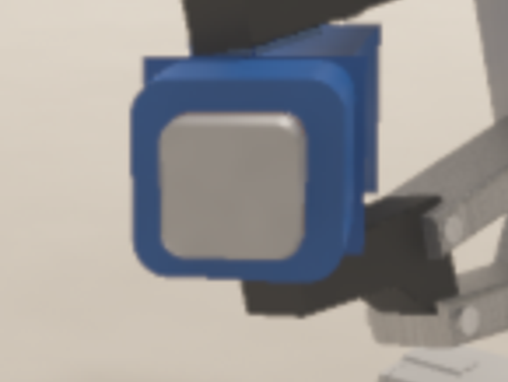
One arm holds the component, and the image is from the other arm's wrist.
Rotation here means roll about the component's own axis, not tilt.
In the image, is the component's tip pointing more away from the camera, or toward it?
toward
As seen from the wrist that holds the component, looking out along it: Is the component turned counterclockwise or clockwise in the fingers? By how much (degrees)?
counterclockwise, 11 degrees
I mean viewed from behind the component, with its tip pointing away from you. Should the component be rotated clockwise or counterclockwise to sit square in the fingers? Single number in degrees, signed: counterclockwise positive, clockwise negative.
-11
